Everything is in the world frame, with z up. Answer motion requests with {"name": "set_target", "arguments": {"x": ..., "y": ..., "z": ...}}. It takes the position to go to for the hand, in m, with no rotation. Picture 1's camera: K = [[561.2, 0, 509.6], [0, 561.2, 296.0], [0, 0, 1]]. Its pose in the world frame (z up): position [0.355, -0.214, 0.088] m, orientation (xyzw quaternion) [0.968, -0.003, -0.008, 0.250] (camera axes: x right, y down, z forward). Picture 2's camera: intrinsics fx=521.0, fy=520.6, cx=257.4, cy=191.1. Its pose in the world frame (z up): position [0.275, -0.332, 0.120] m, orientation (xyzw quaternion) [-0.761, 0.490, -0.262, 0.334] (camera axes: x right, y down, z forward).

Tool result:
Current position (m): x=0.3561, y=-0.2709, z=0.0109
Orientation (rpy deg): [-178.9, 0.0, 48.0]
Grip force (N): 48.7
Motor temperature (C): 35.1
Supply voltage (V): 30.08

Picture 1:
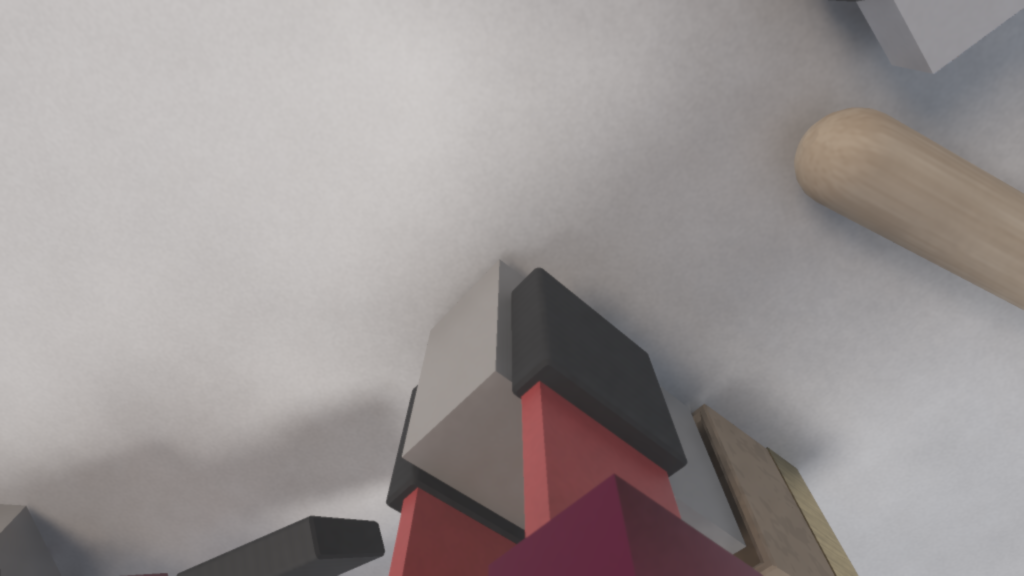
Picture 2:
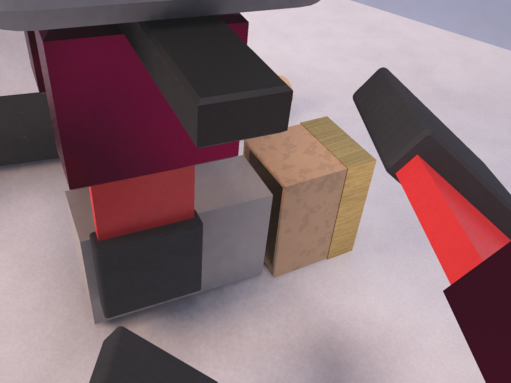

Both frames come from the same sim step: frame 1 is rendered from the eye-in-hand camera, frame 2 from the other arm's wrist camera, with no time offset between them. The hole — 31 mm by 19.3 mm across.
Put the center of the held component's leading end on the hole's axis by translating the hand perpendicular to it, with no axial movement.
{"name": "set_target", "arguments": {"x": 0.3561, "y": -0.2709, "z": 0.0125}}
